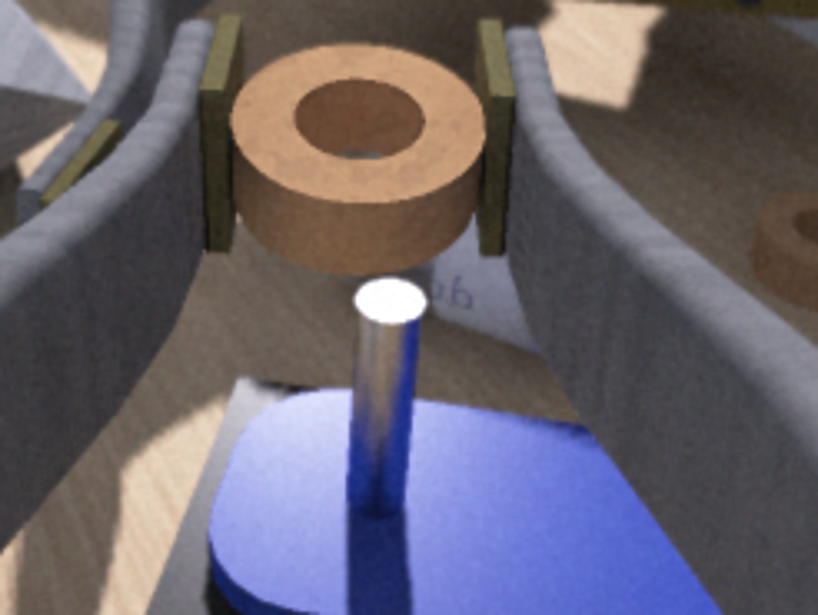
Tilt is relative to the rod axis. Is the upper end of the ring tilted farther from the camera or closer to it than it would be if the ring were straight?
closer

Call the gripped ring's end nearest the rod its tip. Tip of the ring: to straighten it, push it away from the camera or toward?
Toward

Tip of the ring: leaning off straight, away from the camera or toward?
Away

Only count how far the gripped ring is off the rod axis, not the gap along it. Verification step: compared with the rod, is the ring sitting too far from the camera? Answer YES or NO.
NO

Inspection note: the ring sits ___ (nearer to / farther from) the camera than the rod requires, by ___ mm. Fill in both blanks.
Nearer to, 7.5 mm

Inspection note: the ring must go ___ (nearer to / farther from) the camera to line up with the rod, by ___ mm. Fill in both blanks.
Farther from, 7.5 mm

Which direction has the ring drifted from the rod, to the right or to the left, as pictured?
It has drifted to the left.

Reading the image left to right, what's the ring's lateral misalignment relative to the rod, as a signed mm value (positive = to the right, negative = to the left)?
-4.0 mm

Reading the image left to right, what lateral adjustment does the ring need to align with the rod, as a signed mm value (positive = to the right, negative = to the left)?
+4.0 mm
